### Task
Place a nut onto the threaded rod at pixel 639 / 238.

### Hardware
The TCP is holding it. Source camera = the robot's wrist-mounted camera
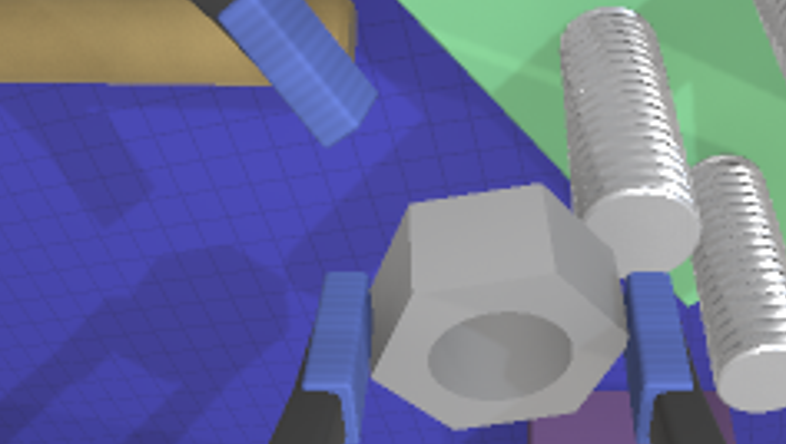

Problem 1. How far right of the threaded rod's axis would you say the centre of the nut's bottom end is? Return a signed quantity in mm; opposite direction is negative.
-27.3

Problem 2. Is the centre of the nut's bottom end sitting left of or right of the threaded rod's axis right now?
Left

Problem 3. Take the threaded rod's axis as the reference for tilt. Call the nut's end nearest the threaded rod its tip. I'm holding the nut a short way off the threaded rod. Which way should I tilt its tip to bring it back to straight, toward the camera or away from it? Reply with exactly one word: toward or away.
away

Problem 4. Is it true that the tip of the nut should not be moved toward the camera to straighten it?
Yes

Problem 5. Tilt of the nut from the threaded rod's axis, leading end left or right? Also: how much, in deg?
Left, 4 degrees

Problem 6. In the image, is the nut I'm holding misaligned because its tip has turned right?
No
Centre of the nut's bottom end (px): (490, 268)
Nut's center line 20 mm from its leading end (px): (500, 357)
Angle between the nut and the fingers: 11 degrees
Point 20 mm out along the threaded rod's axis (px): (650, 317)
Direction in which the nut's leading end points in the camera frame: [-0.08, -0.74, 0.67]
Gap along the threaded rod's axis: 6.4 mm
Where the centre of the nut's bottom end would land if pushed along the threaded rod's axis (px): (491, 244)
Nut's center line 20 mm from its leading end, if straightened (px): (490, 353)
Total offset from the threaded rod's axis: 27.3 mm
